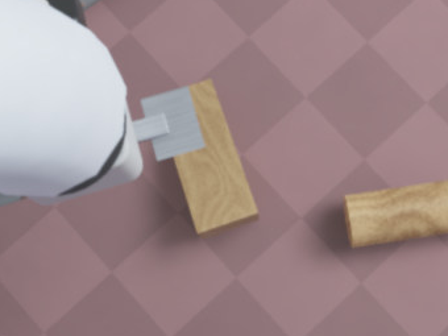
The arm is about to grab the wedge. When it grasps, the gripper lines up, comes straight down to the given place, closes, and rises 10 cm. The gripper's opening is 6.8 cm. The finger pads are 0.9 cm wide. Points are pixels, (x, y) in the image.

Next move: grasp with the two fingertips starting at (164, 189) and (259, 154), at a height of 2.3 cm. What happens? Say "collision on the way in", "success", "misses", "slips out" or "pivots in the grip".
success
